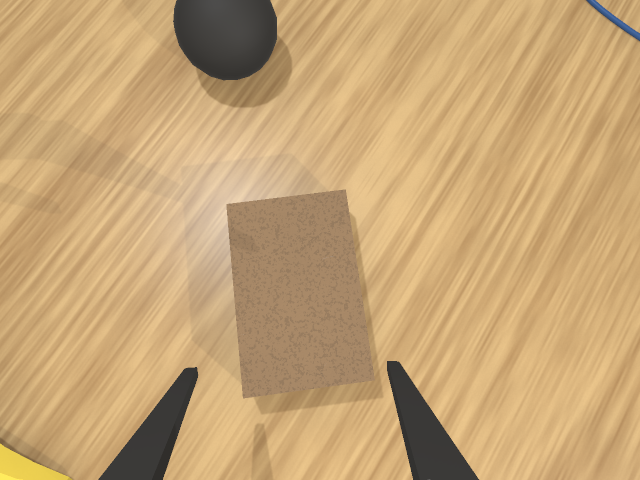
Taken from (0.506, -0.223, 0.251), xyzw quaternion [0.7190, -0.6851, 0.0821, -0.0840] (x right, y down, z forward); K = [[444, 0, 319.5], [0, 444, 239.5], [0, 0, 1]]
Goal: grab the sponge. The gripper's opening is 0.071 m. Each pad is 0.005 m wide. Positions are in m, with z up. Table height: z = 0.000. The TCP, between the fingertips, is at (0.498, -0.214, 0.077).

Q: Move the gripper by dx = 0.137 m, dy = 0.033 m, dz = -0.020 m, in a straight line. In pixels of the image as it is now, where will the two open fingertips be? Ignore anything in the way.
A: (172, 75) and (317, 72)

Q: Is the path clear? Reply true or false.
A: true
